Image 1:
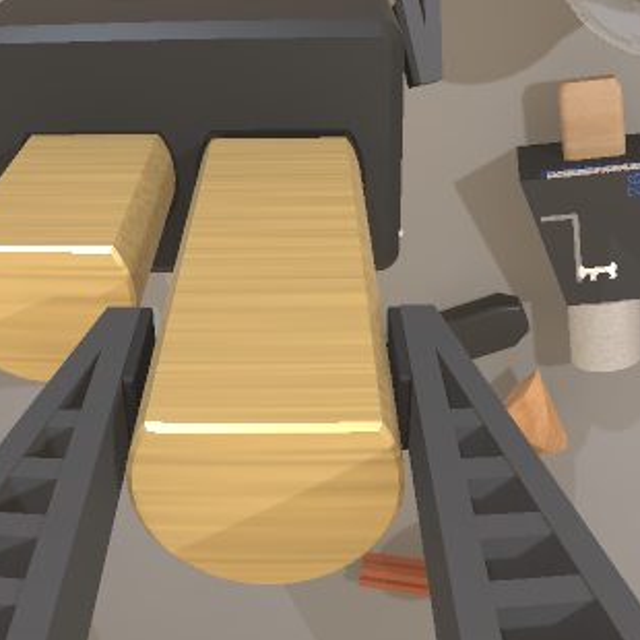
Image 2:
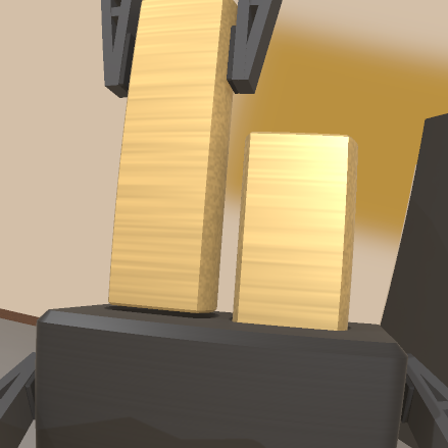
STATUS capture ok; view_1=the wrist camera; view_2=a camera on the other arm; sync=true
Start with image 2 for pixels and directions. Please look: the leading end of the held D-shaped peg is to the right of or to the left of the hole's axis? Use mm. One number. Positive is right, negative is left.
0.0
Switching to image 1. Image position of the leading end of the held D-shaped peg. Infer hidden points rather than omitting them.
(279, 180)
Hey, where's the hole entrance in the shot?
(280, 177)
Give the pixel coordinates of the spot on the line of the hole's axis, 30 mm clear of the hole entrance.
(275, 260)
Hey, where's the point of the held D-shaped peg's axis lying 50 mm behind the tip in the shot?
(271, 342)
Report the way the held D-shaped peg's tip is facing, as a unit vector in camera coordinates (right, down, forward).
[-0.01, -0.34, 0.94]
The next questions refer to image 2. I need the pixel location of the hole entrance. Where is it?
(162, 311)
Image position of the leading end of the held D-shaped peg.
(162, 307)
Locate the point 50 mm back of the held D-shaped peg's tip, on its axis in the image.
(179, 101)
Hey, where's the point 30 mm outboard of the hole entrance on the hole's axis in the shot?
(171, 185)
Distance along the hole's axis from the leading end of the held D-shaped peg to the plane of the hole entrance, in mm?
1.0 mm
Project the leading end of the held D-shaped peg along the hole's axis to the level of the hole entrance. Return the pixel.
(162, 311)
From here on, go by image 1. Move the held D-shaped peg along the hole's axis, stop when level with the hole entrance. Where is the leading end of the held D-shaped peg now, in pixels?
(280, 177)
